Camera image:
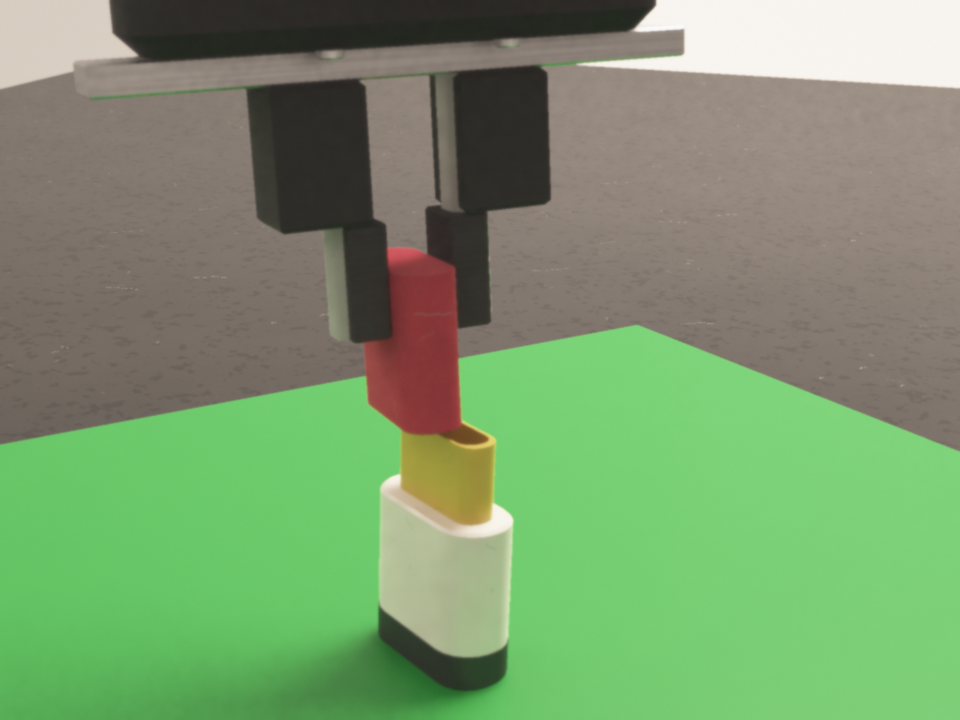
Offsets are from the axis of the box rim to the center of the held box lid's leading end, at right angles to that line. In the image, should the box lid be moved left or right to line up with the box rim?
Right

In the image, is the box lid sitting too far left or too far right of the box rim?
Left

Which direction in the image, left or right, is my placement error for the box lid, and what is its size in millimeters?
Left, 6.8 mm

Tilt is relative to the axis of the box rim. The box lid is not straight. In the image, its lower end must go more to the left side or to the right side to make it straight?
left

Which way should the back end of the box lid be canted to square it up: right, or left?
It should be canted right.

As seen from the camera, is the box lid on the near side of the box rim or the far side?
far

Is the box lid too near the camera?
No

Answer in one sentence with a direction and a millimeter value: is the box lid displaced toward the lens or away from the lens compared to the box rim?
It is displaced 3.0 mm away from the lens.

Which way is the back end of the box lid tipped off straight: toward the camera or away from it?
The back end is tipped away from the camera.

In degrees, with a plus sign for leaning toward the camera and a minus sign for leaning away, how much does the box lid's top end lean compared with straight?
-3°
